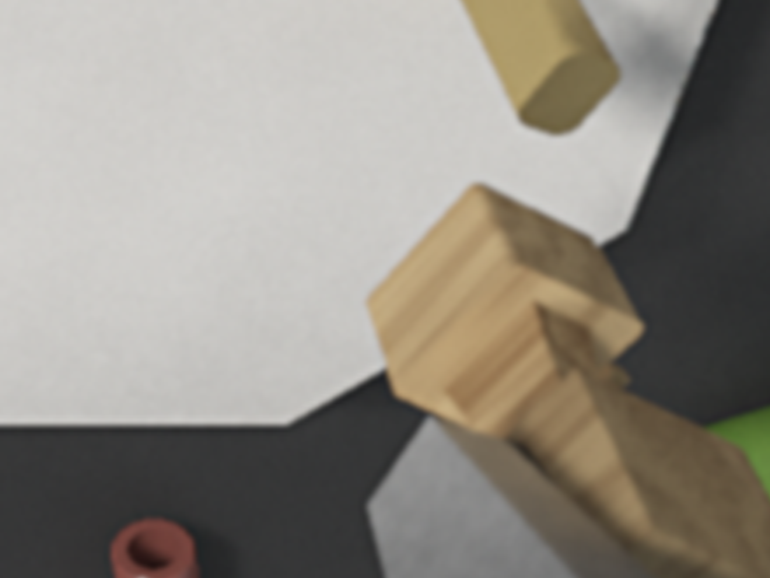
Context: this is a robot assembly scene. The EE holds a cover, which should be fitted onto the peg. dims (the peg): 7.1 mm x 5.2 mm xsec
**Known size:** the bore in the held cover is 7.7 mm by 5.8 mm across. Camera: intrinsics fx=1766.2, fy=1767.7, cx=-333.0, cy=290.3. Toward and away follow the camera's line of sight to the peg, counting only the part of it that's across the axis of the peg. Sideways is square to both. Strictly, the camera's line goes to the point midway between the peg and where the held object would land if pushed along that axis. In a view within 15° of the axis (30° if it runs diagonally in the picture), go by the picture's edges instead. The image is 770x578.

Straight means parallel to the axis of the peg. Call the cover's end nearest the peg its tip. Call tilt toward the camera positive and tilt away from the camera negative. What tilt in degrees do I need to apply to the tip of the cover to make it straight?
+6.6°
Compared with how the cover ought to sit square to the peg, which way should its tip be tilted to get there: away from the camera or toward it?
Toward it
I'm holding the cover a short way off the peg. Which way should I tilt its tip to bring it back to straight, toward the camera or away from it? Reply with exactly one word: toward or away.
toward
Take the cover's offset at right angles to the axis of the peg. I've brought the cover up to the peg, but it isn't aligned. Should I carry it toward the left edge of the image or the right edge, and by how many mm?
The right edge, 11 mm
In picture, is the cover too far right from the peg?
No
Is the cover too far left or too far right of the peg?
left
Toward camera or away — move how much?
5 mm toward the camera.
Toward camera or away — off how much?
5 mm away from the camera.
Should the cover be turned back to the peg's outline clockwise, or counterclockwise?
counterclockwise
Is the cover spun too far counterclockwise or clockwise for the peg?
Clockwise
